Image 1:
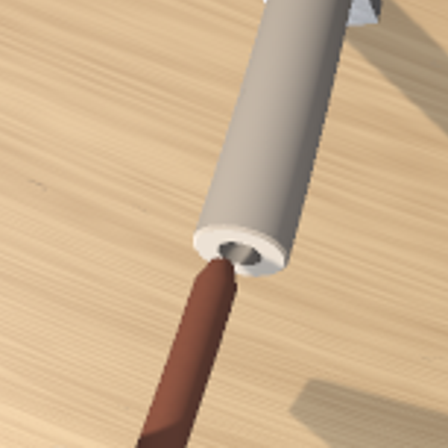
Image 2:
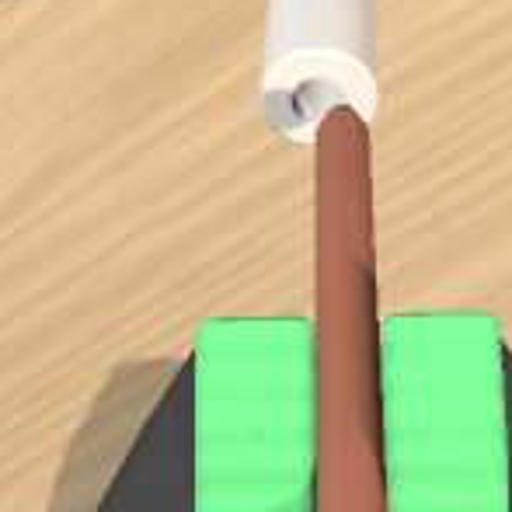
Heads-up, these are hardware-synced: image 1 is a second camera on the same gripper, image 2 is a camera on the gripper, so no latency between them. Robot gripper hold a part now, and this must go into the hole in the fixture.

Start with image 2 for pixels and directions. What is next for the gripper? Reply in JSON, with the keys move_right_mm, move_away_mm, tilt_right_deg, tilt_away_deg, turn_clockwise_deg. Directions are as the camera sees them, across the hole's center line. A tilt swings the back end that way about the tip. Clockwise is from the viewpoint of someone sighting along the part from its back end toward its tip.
{"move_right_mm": -2.1, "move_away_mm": 0.2, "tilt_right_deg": -1, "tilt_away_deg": -1, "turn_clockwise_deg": 0}
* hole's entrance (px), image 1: (239, 253)
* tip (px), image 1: (222, 263)
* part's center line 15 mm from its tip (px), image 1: (181, 387)
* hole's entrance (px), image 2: (318, 100)
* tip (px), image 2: (342, 115)
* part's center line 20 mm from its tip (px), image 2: (346, 271)
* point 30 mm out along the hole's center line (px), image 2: (309, 339)
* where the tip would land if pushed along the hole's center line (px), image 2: (342, 99)
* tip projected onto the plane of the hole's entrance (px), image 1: (228, 244)
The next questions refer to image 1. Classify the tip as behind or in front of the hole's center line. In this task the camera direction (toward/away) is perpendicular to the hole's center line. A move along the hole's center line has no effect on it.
in front
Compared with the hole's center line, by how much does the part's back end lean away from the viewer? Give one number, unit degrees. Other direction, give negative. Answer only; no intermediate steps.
-2
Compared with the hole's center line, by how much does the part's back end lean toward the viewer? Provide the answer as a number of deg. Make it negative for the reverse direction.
+2
